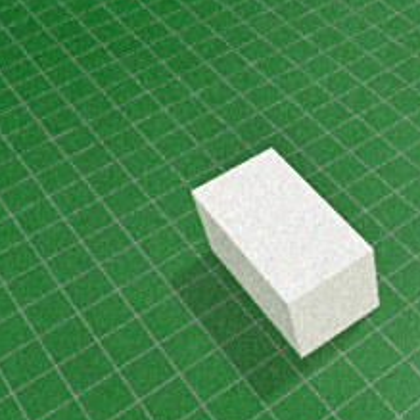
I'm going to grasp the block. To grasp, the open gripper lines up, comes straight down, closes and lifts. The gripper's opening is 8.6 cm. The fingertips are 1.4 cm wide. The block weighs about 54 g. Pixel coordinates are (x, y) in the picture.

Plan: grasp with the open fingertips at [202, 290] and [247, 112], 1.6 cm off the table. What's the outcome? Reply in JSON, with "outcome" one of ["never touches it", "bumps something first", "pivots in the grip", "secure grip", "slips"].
{"outcome": "slips"}
